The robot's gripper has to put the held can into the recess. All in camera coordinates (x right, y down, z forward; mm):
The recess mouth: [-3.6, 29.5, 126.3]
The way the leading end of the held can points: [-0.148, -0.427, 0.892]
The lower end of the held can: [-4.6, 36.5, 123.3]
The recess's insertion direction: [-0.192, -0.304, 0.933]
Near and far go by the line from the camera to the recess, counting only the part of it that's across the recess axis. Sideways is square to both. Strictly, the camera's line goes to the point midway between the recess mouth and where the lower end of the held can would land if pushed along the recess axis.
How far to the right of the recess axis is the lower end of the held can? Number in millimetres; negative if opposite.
-3.2
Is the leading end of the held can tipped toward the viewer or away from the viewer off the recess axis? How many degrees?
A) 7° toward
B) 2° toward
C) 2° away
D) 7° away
A
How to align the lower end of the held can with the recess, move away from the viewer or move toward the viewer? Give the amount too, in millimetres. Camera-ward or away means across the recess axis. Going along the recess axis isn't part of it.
toward, 5.1 mm
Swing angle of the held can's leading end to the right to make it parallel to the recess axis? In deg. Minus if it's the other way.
-4
